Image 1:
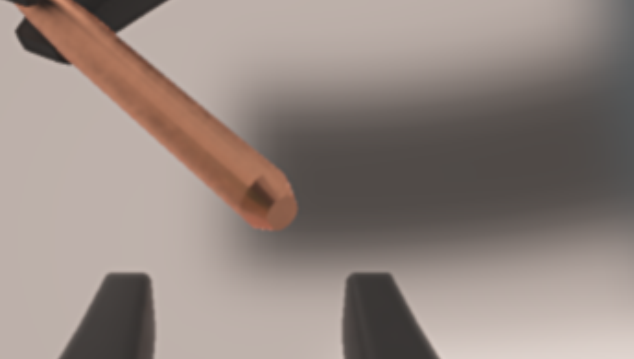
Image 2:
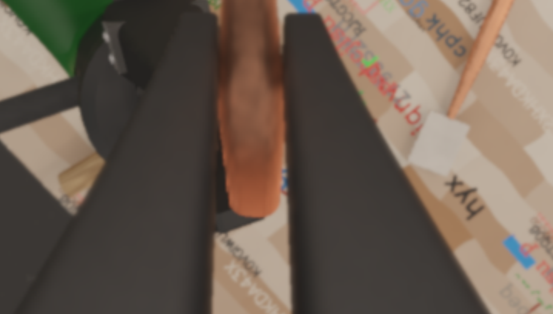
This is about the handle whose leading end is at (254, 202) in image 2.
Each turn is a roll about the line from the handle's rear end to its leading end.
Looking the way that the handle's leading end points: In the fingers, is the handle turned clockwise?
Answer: Yes
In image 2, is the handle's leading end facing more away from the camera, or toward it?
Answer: Away
